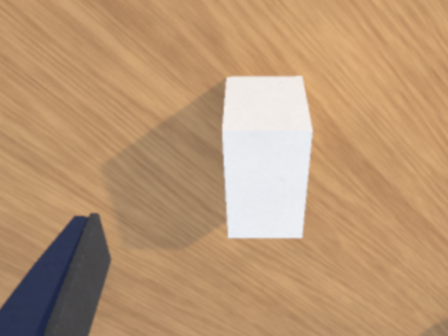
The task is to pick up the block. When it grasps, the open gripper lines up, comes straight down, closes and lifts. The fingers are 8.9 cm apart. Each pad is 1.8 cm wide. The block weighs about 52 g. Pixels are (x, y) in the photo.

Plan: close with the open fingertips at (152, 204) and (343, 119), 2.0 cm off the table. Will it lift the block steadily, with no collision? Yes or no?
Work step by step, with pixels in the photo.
Way in: clear.
The fingers overlap it by 1.6 cm from their tips.
Width at the pads: 3.6 cm
Once gripped, the pads press on it head-on.
Weight: about 52 g
Center of mass: (264, 158), 0.3 cm horizontally from the middle of where it's gripped
The pads can hold that.
Answer: Yes
